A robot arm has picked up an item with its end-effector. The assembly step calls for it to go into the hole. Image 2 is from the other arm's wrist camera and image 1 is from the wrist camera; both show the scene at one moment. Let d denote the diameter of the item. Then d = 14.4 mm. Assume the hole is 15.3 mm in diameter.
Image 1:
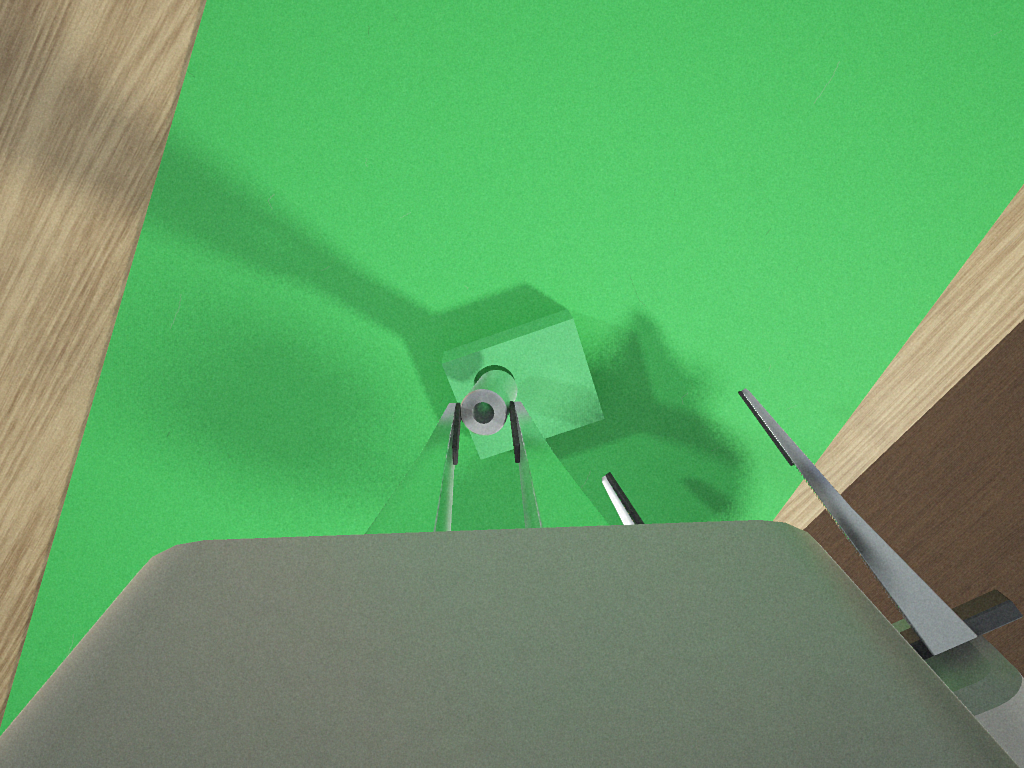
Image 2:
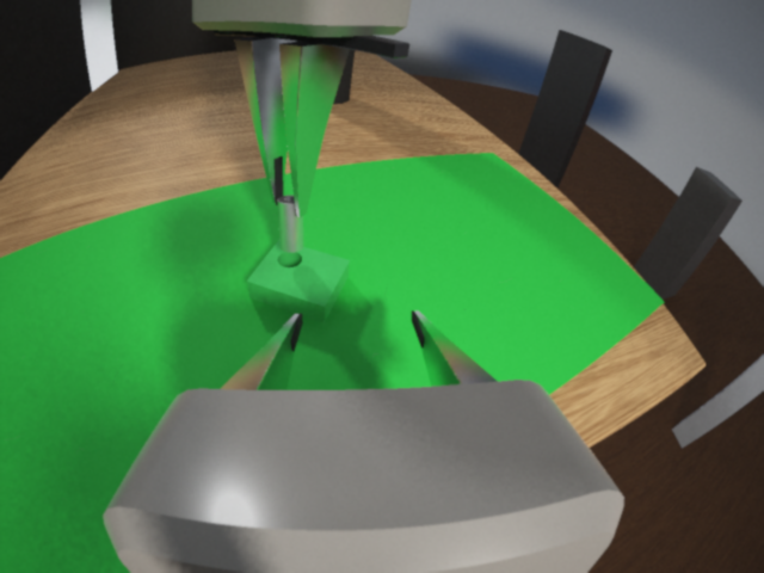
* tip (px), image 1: (496, 390)
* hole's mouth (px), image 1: (494, 384)
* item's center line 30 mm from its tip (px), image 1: (483, 412)
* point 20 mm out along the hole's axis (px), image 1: (495, 406)
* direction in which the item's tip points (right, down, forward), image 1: [0.11, -0.21, 0.97]
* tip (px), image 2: (291, 246)
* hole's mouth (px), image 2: (289, 259)
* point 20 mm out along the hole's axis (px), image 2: (288, 233)
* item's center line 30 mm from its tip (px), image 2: (290, 199)
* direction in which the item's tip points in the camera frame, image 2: [-0.08, 0.81, 0.58]
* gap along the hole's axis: 9 mm
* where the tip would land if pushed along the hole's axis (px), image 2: (292, 258)
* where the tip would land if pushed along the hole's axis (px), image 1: (496, 381)

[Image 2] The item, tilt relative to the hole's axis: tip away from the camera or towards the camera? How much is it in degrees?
towards, 12°

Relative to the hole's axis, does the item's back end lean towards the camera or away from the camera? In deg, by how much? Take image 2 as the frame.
away, 12°

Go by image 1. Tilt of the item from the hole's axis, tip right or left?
right

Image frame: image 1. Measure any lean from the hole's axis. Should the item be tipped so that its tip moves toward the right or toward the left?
Its tip should move toward the left.

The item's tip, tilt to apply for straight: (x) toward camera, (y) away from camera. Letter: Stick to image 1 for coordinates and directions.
x
